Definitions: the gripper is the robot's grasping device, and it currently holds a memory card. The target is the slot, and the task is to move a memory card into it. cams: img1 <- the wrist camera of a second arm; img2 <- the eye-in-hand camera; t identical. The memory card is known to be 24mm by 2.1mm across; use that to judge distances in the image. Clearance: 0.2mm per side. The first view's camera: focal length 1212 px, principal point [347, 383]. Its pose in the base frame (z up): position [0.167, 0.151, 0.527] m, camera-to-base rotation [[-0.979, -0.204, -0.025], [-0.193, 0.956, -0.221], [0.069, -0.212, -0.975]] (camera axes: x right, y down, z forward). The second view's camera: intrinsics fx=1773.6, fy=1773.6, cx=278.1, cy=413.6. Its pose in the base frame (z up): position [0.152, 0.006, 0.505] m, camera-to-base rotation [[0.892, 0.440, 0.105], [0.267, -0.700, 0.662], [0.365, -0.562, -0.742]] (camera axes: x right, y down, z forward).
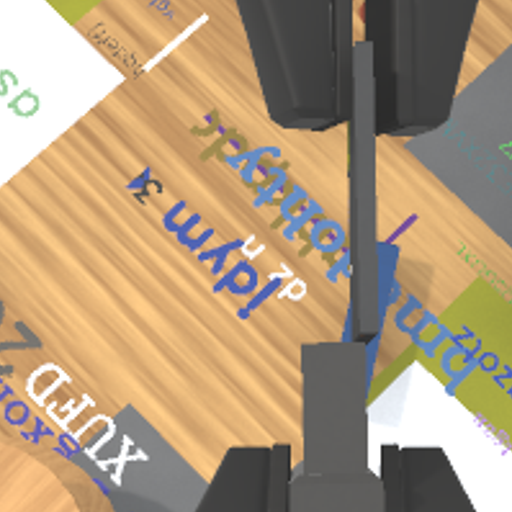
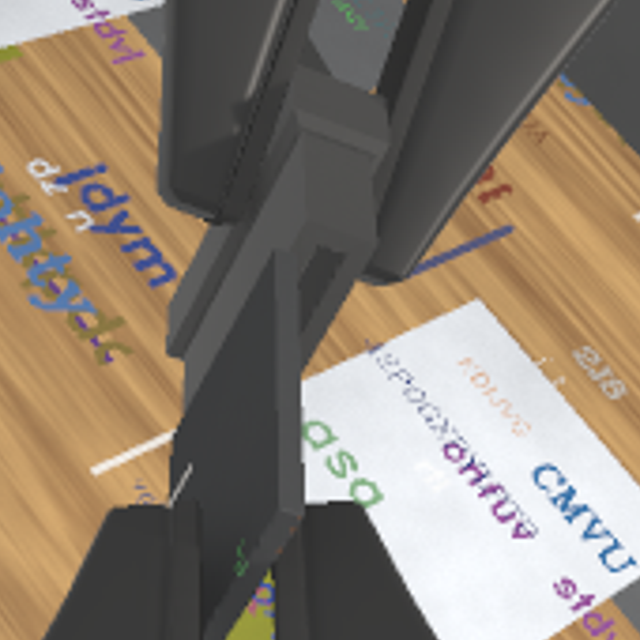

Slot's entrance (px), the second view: [274, 351]
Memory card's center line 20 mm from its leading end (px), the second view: [229, 504]
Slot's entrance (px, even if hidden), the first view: [330, 348]
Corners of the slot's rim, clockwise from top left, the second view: [318, 245], [344, 255], [234, 446], [210, 438]
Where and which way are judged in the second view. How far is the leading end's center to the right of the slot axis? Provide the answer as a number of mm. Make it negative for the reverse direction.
-4
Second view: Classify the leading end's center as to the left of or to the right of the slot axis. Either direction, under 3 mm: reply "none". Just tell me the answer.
Left
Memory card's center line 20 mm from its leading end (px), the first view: [360, 172]
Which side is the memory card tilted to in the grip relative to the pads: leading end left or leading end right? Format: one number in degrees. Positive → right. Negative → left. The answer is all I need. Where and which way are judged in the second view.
1
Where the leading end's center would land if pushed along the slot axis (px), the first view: [364, 348]
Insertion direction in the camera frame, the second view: [-0.01, -0.66, 0.75]
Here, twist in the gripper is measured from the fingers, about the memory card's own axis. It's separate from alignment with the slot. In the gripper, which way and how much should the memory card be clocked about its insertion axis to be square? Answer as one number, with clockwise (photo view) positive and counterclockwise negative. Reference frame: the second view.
-24°
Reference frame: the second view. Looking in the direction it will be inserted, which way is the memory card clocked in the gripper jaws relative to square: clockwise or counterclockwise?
Clockwise
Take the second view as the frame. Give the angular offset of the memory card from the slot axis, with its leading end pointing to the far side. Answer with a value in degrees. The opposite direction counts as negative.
0
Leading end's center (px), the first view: [364, 340]
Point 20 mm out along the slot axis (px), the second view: [278, 504]
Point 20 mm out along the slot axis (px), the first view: [327, 178]
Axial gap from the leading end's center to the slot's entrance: 1 mm
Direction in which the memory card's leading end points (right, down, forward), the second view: [-0.01, -0.66, 0.75]
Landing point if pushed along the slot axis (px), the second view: [231, 342]
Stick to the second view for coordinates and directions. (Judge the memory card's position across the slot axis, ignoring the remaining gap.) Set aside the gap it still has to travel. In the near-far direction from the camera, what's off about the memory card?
It's too near the camera.
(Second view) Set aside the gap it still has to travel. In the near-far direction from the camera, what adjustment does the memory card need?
Move it farther from the camera.
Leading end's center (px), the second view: [231, 348]
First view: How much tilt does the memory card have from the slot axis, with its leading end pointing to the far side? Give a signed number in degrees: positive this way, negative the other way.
0
